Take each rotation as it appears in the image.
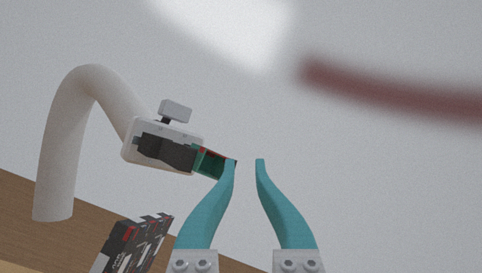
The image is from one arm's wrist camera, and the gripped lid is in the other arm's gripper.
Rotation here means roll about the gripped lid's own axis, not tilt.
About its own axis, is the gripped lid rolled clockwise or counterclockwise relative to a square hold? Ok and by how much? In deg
7.5° clockwise

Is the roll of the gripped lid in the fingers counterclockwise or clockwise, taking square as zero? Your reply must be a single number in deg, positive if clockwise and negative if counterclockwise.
7.5
